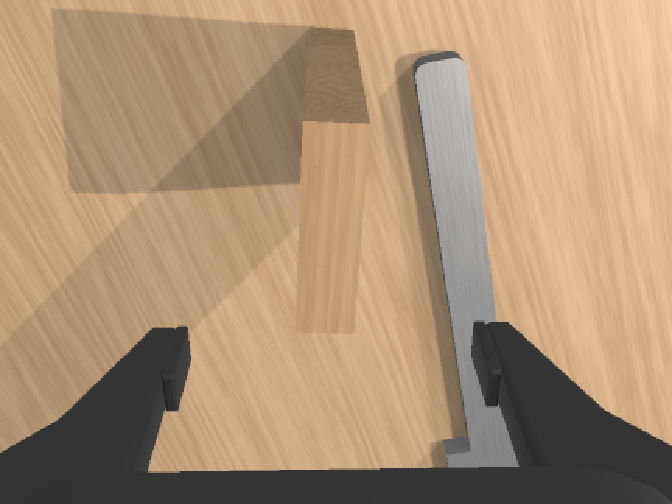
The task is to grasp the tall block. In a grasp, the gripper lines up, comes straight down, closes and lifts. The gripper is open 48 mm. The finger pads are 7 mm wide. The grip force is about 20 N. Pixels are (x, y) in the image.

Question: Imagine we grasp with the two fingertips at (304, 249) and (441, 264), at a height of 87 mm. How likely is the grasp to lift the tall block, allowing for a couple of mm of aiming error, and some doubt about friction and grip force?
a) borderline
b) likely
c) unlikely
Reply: a
